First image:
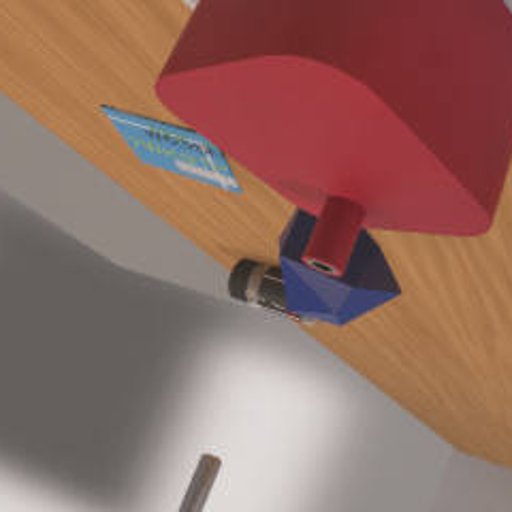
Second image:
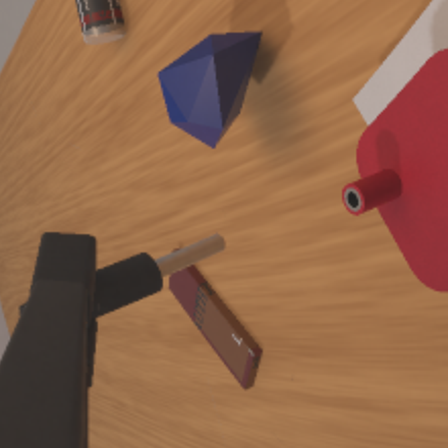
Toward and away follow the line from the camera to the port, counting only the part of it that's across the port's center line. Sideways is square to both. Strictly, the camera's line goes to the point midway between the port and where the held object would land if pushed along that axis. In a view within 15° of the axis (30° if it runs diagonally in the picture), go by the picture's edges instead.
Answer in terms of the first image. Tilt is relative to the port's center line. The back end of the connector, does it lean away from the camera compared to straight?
No
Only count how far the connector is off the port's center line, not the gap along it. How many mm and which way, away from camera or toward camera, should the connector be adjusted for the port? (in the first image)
5.0 mm away from the camera.
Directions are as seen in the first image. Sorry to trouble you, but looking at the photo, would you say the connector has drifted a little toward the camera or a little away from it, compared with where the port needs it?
toward
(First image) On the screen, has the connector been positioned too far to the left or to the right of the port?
It has been positioned too far to the left.
